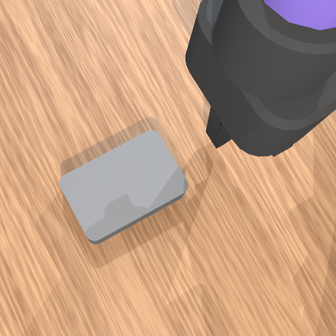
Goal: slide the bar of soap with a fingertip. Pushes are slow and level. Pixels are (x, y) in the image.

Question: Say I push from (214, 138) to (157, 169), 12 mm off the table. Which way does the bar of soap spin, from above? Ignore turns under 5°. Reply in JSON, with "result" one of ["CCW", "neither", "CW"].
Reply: {"result": "neither"}
